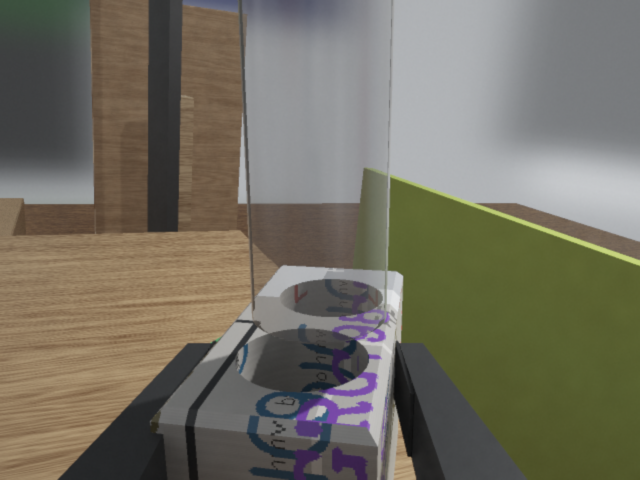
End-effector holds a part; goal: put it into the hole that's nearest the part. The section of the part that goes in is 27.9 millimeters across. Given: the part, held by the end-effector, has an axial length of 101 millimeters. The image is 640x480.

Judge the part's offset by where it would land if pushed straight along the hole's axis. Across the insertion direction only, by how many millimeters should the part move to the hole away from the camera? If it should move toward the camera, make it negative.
+2 mm
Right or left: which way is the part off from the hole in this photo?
It's off to the right.
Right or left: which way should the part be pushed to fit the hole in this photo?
It should be pushed to the left.
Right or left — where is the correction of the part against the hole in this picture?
Left
